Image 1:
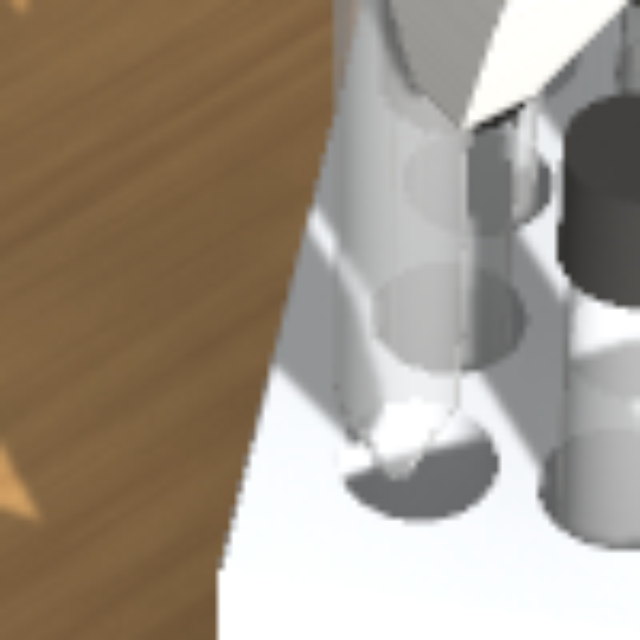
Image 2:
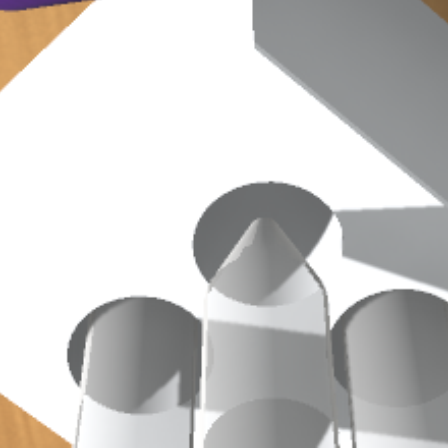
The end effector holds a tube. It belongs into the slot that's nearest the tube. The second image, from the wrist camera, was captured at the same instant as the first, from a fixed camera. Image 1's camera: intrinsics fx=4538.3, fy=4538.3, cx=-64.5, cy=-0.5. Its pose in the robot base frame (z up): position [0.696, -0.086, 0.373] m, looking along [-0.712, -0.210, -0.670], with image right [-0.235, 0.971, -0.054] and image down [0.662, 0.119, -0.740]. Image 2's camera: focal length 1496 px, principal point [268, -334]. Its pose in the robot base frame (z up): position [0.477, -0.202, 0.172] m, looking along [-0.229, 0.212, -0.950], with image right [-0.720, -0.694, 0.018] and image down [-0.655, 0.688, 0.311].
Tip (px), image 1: [395, 467]
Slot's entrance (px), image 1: [417, 460]
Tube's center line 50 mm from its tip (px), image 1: [403, 89]
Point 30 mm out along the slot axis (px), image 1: [422, 241]
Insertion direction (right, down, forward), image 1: [0.05, 0.74, 0.67]
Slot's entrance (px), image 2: [267, 245]
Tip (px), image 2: [264, 229]
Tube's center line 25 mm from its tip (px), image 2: [268, 424]
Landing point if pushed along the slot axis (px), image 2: [263, 222]
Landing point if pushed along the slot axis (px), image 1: [395, 475]
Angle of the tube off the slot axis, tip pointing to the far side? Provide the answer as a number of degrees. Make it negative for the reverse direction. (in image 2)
0
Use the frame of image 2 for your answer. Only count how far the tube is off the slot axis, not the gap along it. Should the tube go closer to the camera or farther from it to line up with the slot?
Farther
